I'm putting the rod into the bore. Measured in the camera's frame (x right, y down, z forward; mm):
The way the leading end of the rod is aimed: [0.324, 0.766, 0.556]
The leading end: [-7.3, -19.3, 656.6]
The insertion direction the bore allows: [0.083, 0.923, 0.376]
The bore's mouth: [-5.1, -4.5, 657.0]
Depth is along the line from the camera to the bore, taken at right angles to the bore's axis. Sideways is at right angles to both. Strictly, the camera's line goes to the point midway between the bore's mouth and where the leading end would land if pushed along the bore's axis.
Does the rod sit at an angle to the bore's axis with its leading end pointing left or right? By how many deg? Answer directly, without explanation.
15 degrees right

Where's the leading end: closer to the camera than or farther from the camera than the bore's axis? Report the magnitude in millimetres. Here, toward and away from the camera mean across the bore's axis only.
5 mm farther

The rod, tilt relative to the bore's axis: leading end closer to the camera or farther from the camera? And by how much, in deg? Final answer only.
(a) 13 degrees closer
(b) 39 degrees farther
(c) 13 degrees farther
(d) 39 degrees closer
c

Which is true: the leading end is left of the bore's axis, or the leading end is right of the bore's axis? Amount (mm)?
1 mm left
